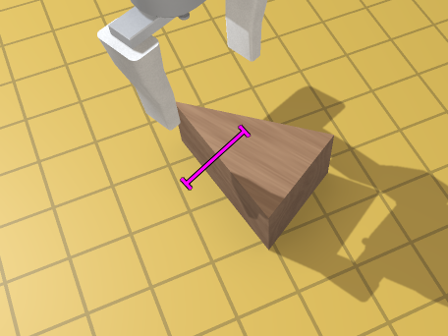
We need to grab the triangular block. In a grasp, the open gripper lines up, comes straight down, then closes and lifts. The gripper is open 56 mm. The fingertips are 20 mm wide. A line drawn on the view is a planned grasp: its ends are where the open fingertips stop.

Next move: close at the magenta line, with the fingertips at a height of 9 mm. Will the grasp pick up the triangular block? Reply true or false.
true
